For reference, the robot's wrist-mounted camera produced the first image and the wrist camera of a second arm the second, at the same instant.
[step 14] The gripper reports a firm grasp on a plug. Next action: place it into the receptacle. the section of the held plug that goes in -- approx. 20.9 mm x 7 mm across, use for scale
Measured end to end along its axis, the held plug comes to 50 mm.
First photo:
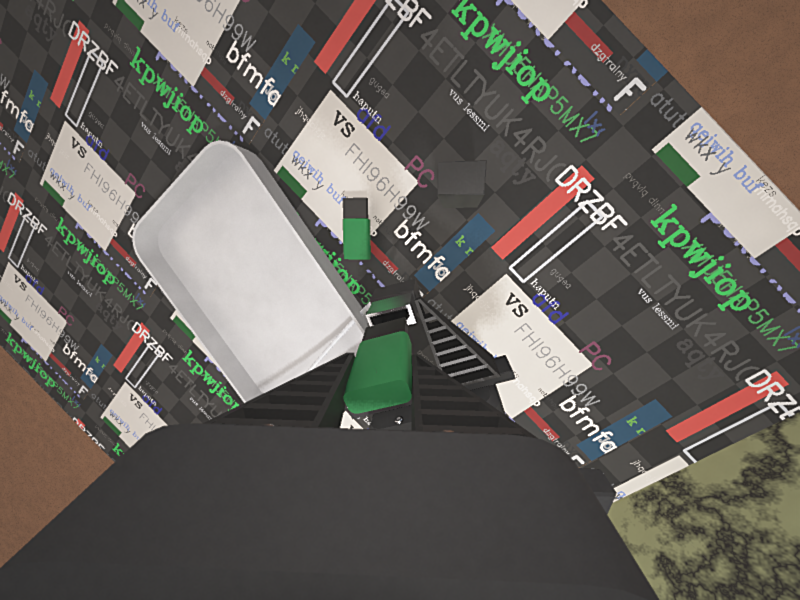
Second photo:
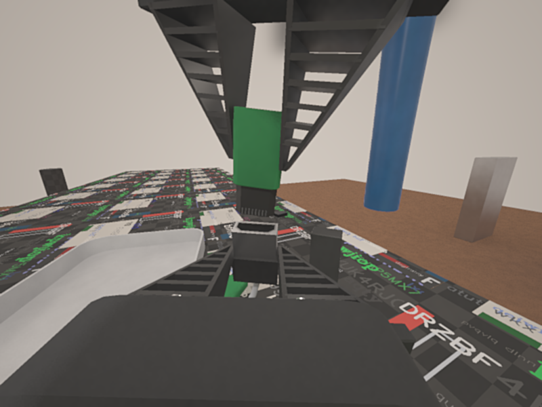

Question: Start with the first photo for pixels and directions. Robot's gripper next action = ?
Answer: Tilt the plug's tail end 4.2° left and 2.9° away from the camera, pivoting on its tip. Then slide it straight in.
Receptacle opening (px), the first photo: (390, 318)
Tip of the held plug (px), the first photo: (387, 328)
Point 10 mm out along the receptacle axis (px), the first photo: (387, 327)
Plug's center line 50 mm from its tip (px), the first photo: (377, 396)
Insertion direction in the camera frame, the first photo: [0.11, -0.39, 0.92]
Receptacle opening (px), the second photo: (255, 227)
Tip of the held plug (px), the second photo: (254, 212)
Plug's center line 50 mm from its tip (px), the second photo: (262, 110)
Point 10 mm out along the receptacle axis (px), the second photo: (255, 212)
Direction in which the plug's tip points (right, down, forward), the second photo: [-0.10, 0.88, 0.46]
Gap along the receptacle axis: 10.0 mm
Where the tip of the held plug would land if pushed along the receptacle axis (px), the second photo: (255, 227)
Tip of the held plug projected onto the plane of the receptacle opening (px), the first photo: (390, 319)
